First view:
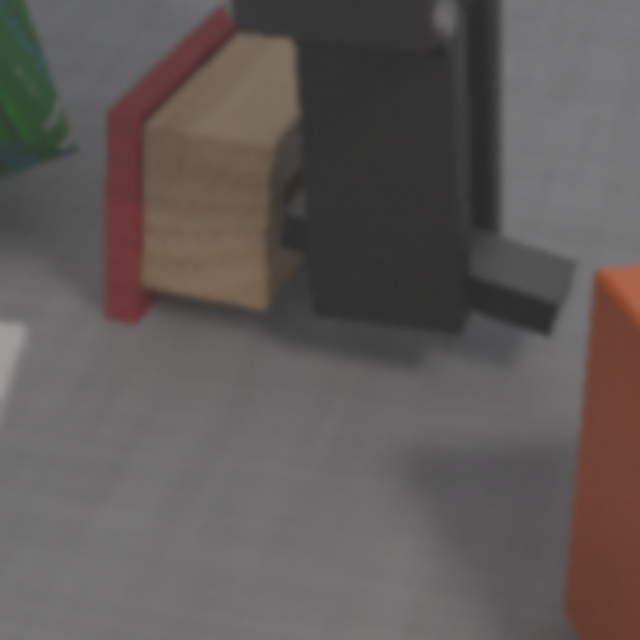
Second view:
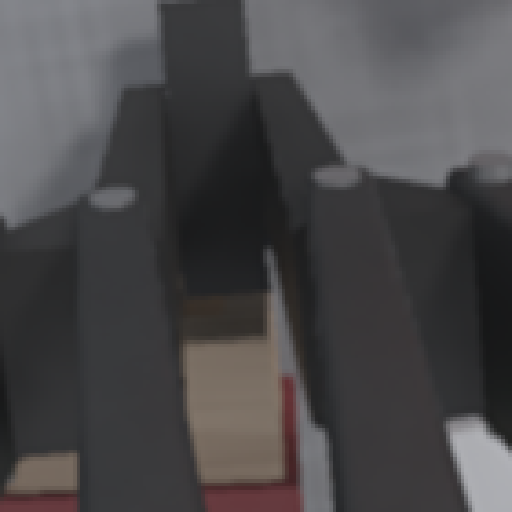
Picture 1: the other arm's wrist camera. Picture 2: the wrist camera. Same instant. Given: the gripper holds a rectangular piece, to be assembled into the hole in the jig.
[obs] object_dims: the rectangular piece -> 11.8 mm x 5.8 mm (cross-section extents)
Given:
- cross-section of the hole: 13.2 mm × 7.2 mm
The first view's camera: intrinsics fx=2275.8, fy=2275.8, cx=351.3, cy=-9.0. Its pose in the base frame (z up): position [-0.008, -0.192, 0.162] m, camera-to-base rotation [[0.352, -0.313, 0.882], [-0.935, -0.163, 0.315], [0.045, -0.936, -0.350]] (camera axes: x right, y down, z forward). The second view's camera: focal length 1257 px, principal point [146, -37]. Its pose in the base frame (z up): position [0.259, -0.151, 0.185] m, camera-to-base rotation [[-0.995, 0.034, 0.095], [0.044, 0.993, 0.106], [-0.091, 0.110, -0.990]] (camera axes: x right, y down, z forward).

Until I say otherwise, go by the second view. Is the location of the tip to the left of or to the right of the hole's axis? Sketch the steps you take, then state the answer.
Tip at [227, 291], hole at [176, 307]
Gap along the axis ≈ 2.0 mm
Pushed straight in, it lands at [229, 305]
Its miss has a component of 52.6 px to the right
Scale that way ≈ 7.31 px/mm
Offset = 52.6 / 7.31 = 7.2 mm
Answer: Right
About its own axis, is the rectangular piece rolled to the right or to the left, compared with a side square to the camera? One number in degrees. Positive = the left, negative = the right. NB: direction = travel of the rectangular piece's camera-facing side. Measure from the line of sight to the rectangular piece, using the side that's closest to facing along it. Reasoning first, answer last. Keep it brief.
Across its tip, its midline runs from [184, 295] to [270, 287]
Square to the camera, that would run from [184, 294] to [270, 287]
So it's rolled about 1° to the right
Answer: -1
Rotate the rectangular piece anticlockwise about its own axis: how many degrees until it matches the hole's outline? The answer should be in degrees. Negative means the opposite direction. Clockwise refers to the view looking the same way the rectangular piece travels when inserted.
-4
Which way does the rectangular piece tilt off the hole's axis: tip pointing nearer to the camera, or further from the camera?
Nearer
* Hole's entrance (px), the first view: [298, 188]
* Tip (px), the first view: [295, 209]
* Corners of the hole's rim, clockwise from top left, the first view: [313, 148], [311, 192], [282, 229], [284, 183]
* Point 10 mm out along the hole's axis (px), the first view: [363, 199]
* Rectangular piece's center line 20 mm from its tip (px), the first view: [427, 253]
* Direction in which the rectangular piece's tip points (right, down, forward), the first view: [-0.94, -0.29, 0.20]
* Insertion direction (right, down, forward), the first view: [-0.95, -0.15, 0.27]
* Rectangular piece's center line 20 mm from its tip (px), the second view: [213, 144]
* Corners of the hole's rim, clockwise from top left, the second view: [131, 300], [225, 294], [223, 315], [125, 321]
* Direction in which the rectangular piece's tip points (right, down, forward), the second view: [0.09, 0.99, -0.06]
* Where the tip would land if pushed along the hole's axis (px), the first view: [282, 206]
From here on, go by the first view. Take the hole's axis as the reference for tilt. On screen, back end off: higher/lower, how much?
Lower, 8°
